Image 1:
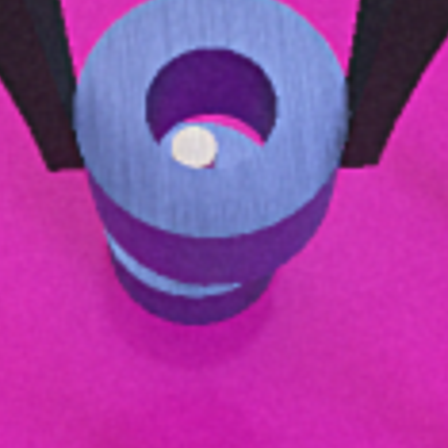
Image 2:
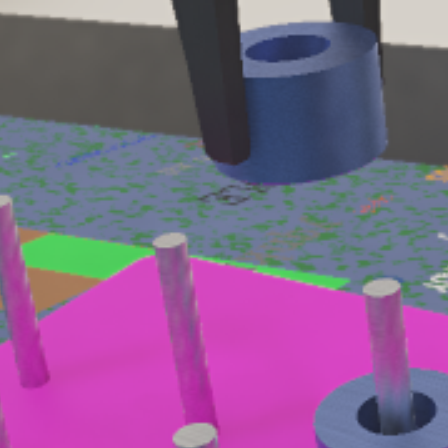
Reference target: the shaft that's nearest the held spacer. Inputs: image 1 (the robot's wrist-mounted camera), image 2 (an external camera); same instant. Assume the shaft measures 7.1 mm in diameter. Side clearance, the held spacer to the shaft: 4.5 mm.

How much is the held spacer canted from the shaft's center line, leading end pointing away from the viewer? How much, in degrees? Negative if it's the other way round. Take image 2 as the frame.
-0.6
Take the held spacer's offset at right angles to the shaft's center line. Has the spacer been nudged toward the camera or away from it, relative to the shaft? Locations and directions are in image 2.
Away from it
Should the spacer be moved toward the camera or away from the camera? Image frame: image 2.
toward the camera
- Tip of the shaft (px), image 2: (381, 287)
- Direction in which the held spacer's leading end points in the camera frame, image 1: [0.04, 0.36, 0.93]
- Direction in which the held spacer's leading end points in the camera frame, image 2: [0.10, 0.94, 0.34]
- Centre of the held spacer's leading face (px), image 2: (300, 150)
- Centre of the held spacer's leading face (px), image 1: (211, 168)
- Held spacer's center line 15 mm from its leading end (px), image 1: (211, 124)
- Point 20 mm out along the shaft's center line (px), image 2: (370, 192)
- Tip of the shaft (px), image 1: (194, 147)
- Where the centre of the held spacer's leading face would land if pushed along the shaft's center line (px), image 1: (210, 232)
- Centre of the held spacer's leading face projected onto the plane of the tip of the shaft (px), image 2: (317, 276)
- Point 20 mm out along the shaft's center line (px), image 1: (193, 94)
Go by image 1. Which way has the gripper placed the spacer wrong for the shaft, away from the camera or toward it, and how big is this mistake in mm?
Toward the camera, 14 mm.
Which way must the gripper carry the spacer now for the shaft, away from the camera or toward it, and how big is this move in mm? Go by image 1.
Away from the camera, 14 mm.
